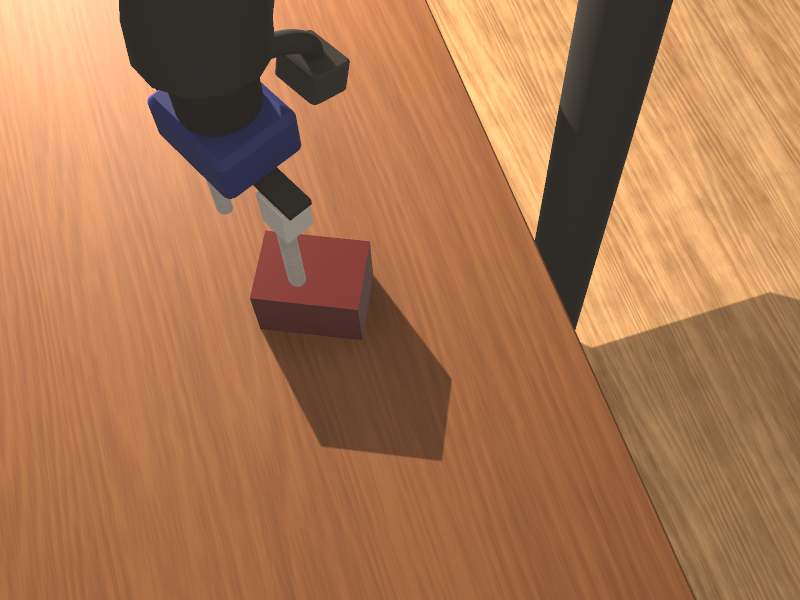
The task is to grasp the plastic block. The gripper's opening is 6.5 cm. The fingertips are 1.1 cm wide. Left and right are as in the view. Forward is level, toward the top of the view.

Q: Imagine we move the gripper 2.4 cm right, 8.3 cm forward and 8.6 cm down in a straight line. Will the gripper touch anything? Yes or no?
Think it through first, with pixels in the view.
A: Path of the gripper's tip: (260, 243) to (313, 207)
Height above the table: 12.3 cm to 3.6 cm
After 10.0 cm, a finger hits the plastic block at (332, 245).
Answer: Yes
